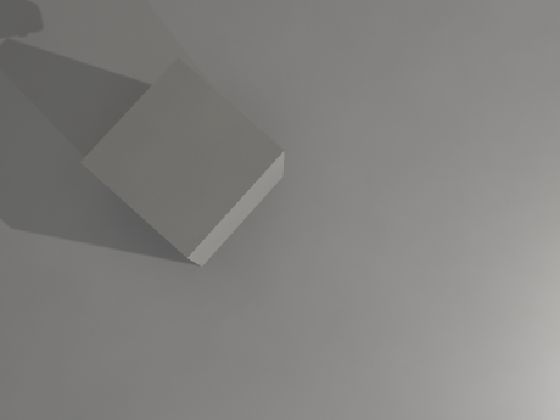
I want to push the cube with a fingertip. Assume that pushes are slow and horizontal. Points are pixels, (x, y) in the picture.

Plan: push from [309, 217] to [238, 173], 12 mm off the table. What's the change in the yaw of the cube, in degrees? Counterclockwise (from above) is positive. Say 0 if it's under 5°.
15
